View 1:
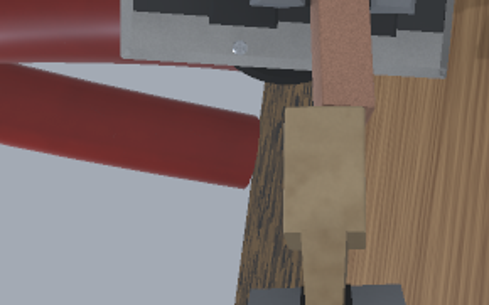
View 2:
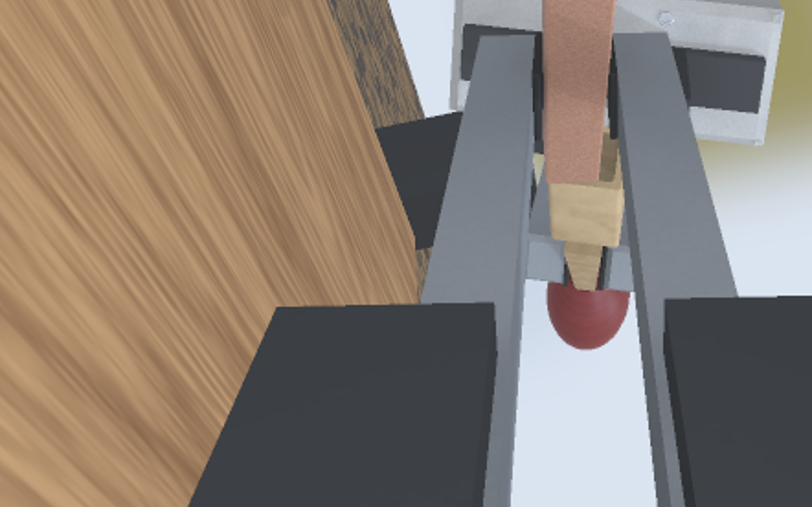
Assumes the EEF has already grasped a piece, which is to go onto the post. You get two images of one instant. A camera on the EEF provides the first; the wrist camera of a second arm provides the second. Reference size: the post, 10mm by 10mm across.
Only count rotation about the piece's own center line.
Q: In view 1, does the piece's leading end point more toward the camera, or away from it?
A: Away
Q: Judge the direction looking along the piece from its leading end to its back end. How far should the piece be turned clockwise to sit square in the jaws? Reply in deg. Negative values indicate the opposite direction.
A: -2.0
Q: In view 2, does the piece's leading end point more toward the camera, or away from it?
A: Toward
